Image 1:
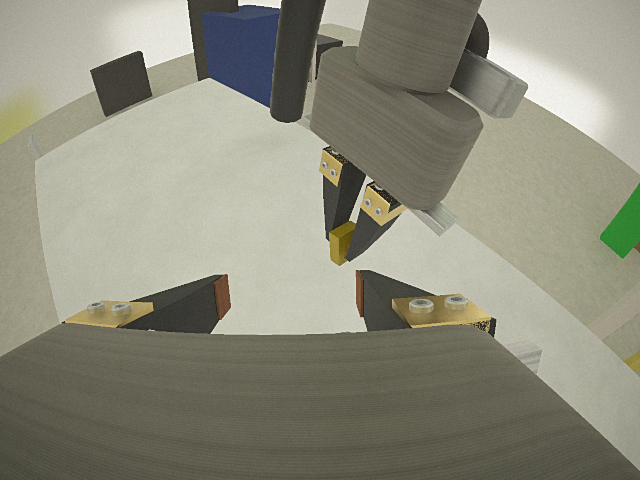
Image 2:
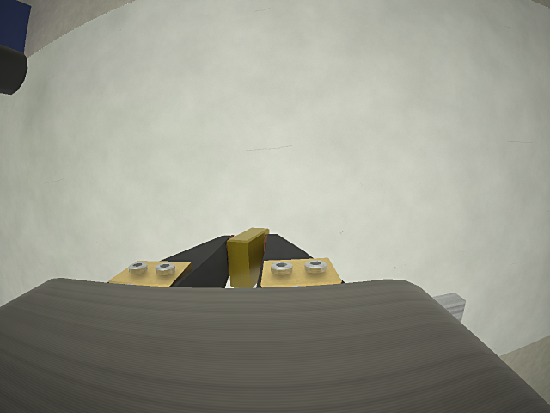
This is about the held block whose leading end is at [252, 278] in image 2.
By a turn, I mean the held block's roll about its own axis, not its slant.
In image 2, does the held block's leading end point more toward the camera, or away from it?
Away
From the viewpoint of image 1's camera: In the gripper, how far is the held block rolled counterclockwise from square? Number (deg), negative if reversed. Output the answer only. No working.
19
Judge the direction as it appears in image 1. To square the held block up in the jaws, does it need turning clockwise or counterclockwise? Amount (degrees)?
19 deg clockwise
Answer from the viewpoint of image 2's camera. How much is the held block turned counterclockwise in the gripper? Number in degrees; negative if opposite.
-19
